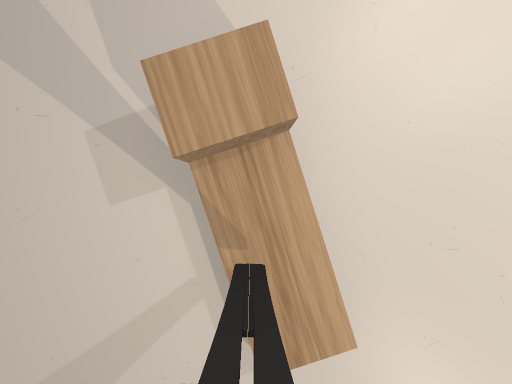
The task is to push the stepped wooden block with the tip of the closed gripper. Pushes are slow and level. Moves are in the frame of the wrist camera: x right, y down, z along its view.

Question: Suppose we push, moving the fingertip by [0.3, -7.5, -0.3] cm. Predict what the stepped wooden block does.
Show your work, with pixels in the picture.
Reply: The push goes from [249, 266] to [255, 116].
In the picture, it goes mostly up.
The center of mass is at [253, 190].
The push's line passes through the center of mass.
Pushing up, through the center of mass, slides it with almost no turn.
Answer: It slides along with almost no turn.

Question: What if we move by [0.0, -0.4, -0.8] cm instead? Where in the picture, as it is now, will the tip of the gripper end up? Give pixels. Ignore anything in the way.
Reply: [249, 263]

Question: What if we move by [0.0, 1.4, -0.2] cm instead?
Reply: [249, 295]
